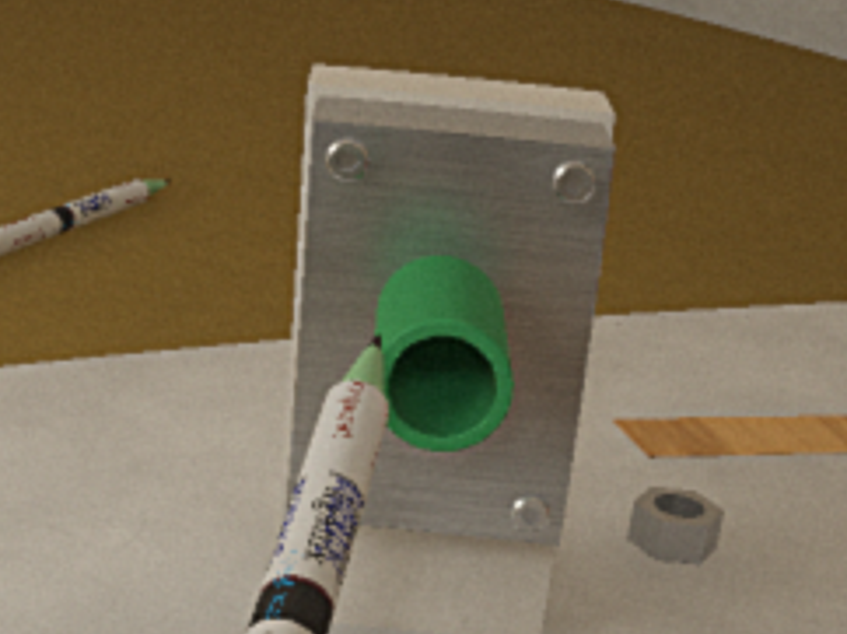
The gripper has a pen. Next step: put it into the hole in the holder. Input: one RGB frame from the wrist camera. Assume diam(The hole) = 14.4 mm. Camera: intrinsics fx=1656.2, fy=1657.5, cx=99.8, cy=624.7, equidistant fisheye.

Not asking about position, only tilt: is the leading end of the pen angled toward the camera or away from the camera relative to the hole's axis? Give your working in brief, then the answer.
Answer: If it were straight, the pen would be seen about 20° from end-on
It's seen about 29° from end-on
Its back end leans 29 - 20 = 9° away from the camera, so its leading end points toward the camera
Answer: toward
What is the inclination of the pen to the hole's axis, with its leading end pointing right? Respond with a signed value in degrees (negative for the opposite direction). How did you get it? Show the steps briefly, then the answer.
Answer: Leading end at (378, 336)
50 mm back along its center line: (308, 567)
If it were straight, that would be at (366, 506)
The difference has a component of 58.1 px left
At about 9.87 px/mm, that's 58.1 / 9.87 = 5.9 mm
Its back end leans asin(5.9 / 50) = 7° that way, so its leading end points right
Answer: 7
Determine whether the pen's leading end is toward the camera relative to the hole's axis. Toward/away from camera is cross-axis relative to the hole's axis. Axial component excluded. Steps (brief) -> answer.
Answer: Leading end at (378, 336), hole at (442, 387)
Gap along the axis ≈ 4.3 mm
Pushed straight in, it lands at (379, 325)
Its miss has a component of 60.6 px toward the camera
Scale that way ≈ 7.2 px/mm
Offset = 60.6 / 7.2 = 8.4 mm
Answer: yes
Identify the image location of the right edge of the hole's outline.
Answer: (497, 389)
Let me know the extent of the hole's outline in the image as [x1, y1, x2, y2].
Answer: [388, 336, 497, 438]
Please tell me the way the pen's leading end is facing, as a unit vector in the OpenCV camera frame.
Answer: [0.28, -0.61, 0.74]
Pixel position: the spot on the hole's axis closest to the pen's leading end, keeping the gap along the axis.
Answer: (443, 400)
